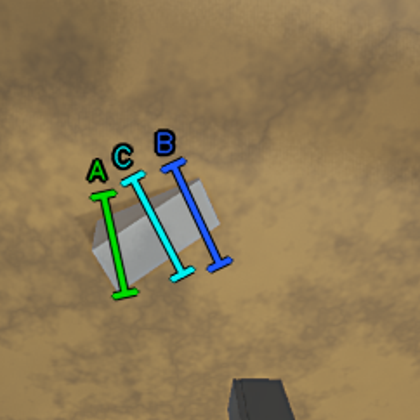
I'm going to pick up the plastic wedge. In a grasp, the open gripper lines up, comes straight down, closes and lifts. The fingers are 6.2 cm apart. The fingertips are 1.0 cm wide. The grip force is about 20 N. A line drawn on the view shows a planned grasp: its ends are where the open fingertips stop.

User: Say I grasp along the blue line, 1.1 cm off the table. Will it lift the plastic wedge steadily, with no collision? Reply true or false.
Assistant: false
